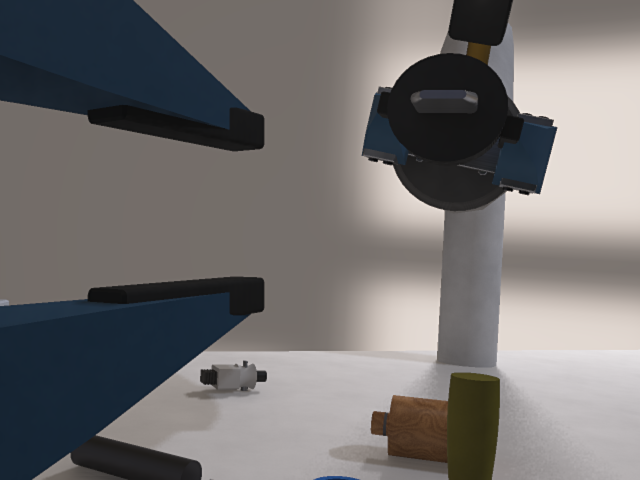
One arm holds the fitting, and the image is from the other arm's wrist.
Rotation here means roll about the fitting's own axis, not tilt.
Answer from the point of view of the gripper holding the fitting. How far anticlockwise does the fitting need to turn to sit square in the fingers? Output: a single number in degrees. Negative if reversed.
11
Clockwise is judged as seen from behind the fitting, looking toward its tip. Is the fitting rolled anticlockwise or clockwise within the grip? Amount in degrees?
Clockwise, 11°
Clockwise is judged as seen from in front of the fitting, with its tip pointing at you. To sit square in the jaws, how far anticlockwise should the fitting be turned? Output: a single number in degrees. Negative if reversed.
-11
